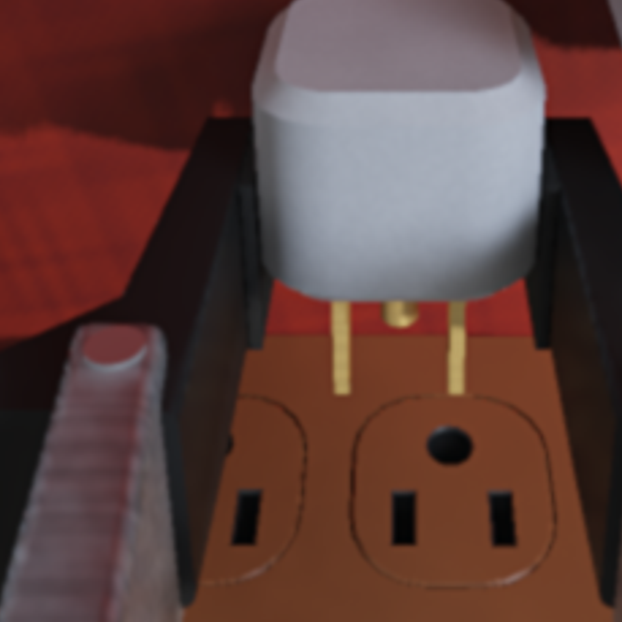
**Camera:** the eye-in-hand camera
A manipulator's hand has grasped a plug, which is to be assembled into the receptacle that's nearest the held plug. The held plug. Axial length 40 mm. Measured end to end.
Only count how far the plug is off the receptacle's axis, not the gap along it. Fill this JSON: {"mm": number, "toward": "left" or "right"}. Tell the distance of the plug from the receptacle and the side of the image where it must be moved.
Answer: {"mm": 7.0, "toward": "right"}
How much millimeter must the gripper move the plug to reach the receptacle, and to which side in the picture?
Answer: 7.0 mm to the right
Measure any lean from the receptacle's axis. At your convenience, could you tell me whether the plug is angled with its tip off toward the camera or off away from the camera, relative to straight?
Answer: Toward
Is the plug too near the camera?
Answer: Yes
